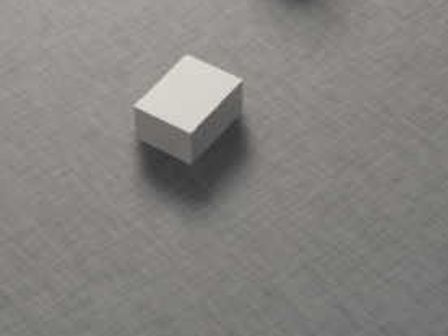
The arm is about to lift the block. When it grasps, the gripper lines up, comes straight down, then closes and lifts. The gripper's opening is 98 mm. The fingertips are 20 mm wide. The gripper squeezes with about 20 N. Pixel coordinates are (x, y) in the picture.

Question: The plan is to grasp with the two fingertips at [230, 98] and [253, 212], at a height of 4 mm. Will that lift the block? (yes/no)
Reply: no
